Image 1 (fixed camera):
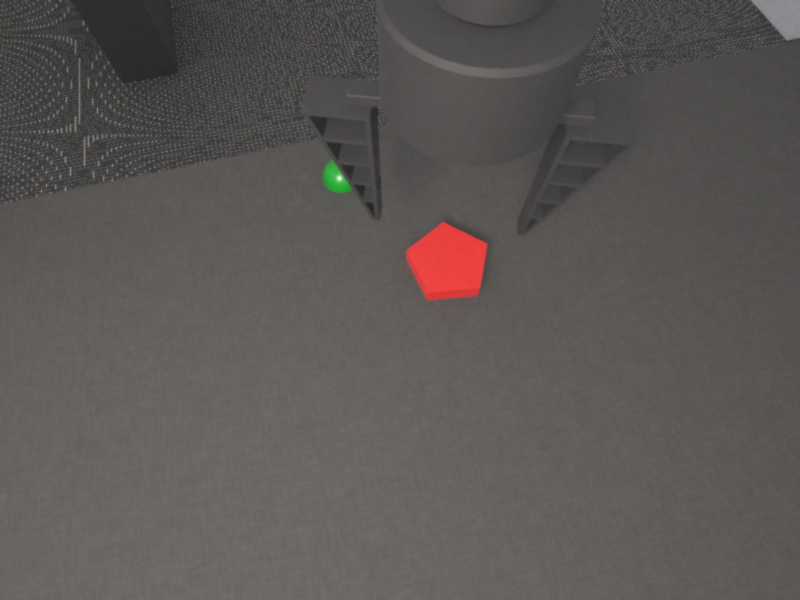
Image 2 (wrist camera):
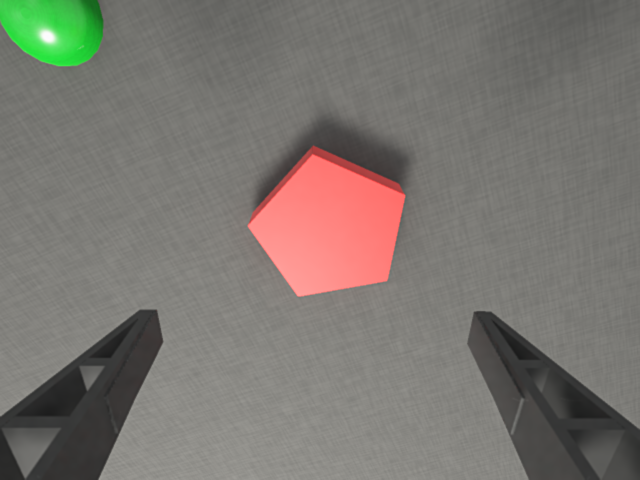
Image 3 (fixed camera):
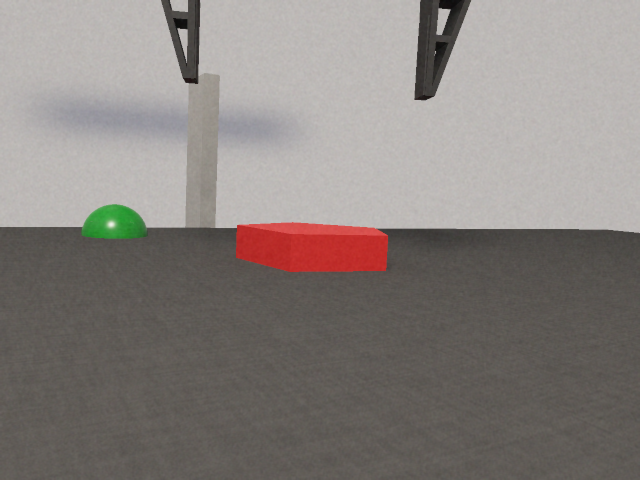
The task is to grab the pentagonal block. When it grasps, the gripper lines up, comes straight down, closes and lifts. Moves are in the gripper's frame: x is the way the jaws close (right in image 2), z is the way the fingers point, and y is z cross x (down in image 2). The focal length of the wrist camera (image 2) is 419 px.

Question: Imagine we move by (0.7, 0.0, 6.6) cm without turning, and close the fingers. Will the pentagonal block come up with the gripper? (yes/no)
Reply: yes
